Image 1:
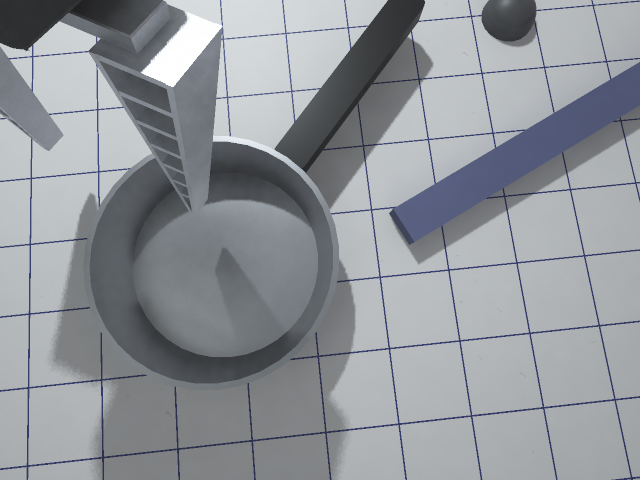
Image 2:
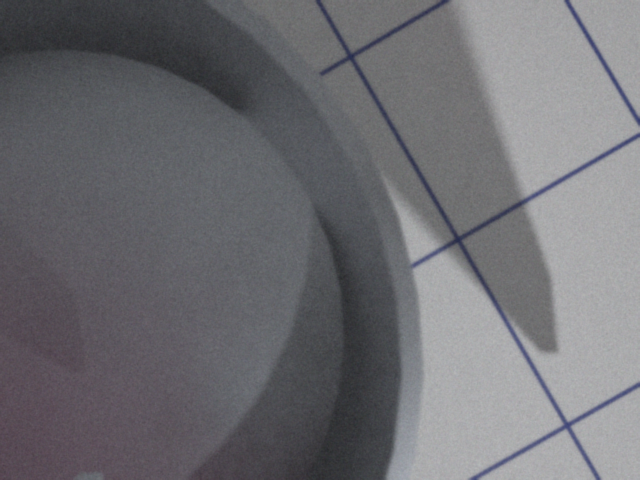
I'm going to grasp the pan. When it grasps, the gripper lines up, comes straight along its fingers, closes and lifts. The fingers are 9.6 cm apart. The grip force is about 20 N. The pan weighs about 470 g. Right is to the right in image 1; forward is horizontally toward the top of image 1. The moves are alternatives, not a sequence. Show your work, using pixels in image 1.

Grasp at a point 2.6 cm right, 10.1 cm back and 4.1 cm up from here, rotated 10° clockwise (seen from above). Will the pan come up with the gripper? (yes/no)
Open fingertips: (36, 299) and (203, 420)
Their height above the table: 7.5 cm
Way in: clear.
Between the pads: nothing. They close 3.9 cm short of it.
Answer: no

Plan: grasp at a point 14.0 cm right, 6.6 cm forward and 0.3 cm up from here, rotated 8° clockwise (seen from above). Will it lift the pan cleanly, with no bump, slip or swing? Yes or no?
Open fingertips: (291, 33) and (422, 108)
Their height above the table: 3.8 cm
Way in: clear.
Between the pads: nothing. They close 0.4 cm short of it.
Answer: No

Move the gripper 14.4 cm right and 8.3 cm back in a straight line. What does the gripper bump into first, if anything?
Path of the gripper's tip: (125, 173) to (366, 312)
Height above the table: 3.5 cm to 3.5 cm
After 4.8 cm, a finger hits the pan at (117, 184).
Answer: The pan
